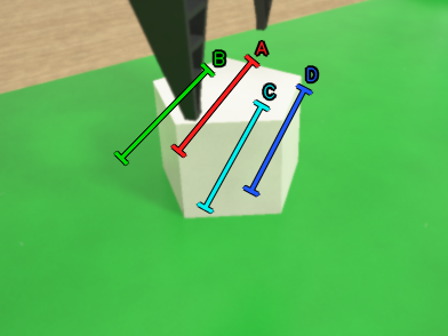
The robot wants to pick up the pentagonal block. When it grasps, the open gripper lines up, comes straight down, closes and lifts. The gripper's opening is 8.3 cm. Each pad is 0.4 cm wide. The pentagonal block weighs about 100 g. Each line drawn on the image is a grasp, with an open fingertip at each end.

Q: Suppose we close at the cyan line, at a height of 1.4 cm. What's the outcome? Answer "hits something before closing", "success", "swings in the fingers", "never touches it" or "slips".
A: success
